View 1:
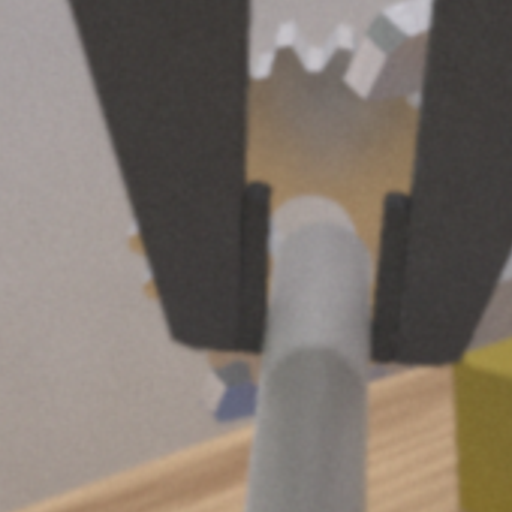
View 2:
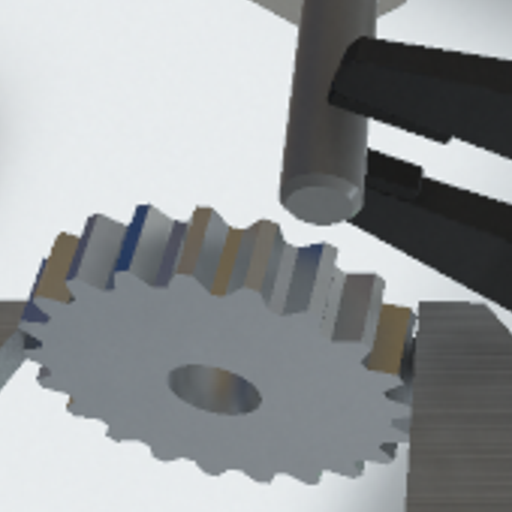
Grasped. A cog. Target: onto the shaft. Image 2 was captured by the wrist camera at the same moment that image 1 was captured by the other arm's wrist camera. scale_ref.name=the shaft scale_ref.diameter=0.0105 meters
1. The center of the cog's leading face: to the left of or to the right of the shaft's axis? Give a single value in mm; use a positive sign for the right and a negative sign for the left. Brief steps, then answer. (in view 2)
Leading end at [230, 327], shaft at [319, 206]
Gap along the axis ≈ 18.1 mm
Pushed straight on, it lands at [247, 198]
Its miss has a component of 73.0 px to the left
Scale that way ≈ 8.21 px/mm
Offset = 73.0 / 8.21 = 8.9 mm
Answer: -8.9
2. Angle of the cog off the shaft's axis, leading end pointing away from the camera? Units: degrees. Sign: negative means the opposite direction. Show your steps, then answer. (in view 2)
Leading end at [230, 327]
10 mm back along its center line: [210, 402]
If it were straight, that would be at [221, 404]
The difference has a component of 0.5 px nearer to the camera
At about 4.04 px/mm, that's 0.5 / 4.04 = 0.1 mm
Its tail end leans asin(0.1 / 10) = 1° that way, so its leading end points further from the camera
Answer: +1
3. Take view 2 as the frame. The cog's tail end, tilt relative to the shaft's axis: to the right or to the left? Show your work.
Leading end at [230, 327]
10 mm back along its center line: [210, 402]
If it were straight, that would be at [221, 404]
The difference has a component of 11.0 px to the left
At about 8.99 px/mm, that's 11.0 / 8.99 = 1.2 mm
Its tail end leans asin(1.2 / 10) = 7° that way, so its leading end points to the right
Answer: left
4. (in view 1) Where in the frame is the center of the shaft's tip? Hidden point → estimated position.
[323, 260]
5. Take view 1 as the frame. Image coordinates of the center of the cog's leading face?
[311, 237]
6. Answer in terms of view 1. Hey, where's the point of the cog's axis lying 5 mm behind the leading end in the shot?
[312, 220]
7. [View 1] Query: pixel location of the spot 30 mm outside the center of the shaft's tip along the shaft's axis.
[332, 125]
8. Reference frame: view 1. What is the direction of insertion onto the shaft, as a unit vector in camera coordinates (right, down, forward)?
[-0.04, 0.73, -0.68]
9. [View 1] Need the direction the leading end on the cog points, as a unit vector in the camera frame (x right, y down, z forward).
[-0.02, 0.65, -0.76]
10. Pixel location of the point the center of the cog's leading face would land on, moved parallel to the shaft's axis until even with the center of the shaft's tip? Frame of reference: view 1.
[303, 325]
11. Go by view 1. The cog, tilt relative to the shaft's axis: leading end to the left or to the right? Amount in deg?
1° right
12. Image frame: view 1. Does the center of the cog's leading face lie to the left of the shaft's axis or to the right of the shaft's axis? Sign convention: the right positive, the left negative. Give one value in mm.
-1.6
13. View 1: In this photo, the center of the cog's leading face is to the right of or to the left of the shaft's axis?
left
